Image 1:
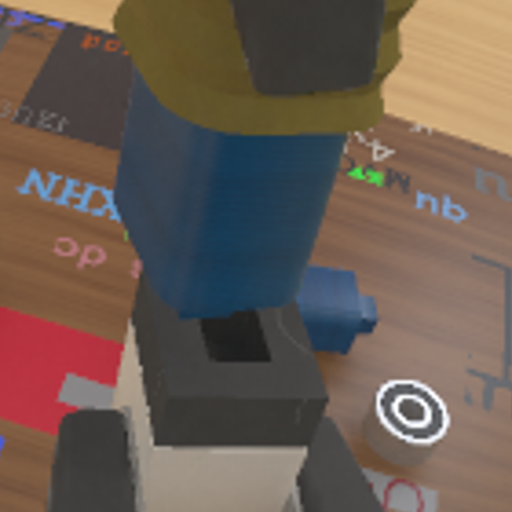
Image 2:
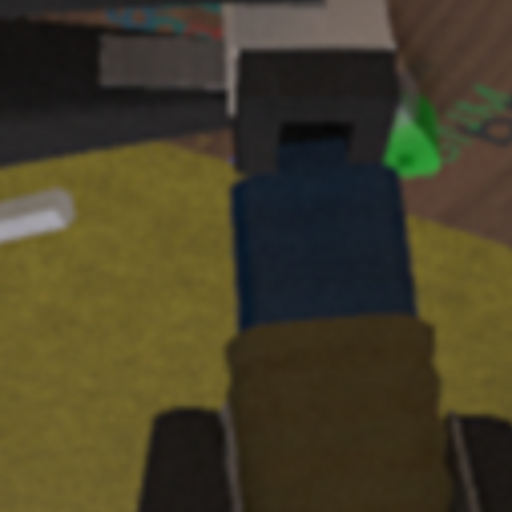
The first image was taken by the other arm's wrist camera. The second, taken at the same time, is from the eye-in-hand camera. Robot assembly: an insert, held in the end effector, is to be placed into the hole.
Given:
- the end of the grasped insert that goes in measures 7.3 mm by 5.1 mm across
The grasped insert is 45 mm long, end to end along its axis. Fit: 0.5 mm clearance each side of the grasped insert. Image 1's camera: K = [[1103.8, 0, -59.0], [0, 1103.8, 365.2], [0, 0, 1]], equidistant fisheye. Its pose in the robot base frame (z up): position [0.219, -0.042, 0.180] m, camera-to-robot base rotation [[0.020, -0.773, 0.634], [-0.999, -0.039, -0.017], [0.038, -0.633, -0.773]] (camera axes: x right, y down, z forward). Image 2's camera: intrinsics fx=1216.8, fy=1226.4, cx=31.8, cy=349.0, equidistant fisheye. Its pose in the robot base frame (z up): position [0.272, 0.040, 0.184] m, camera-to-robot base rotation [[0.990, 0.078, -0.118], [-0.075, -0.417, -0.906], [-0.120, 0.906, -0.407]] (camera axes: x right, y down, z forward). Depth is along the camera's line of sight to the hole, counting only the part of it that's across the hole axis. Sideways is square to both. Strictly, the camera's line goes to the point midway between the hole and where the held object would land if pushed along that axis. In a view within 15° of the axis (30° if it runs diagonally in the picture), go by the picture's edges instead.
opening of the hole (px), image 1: (232, 330)
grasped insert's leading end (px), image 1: (191, 291)
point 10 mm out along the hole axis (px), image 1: (256, 246)
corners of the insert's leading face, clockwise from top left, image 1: (151, 266), (204, 262), (231, 317), (177, 321)
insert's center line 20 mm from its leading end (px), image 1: (238, 96)
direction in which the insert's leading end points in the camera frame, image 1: [-0.04, 0.70, 0.71]
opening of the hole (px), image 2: (315, 137)
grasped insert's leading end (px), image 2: (311, 155)
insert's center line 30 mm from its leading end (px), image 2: (336, 426)
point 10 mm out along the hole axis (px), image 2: (323, 215)
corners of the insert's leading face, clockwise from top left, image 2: (275, 145), (345, 138), (347, 165), (279, 171)
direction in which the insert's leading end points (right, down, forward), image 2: [0.02, -0.91, 0.42]
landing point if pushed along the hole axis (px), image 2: (306, 109)
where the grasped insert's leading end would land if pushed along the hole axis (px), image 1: (178, 339)

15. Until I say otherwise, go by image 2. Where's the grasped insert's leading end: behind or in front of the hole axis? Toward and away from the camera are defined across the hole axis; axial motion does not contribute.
in front

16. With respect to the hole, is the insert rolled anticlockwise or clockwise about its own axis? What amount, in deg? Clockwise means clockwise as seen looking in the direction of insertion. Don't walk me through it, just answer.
anticlockwise, 9°

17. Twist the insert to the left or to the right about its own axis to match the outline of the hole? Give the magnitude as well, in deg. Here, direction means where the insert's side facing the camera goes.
right, 9°

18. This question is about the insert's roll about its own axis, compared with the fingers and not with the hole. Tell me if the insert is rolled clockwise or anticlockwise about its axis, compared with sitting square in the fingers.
anticlockwise

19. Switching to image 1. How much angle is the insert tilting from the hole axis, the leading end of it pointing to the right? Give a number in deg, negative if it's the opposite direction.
0

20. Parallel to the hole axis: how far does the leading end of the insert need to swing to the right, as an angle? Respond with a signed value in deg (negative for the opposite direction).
0

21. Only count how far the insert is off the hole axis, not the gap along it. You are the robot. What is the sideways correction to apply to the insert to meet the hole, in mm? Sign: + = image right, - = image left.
+4.5 mm

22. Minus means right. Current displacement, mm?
4.5 mm
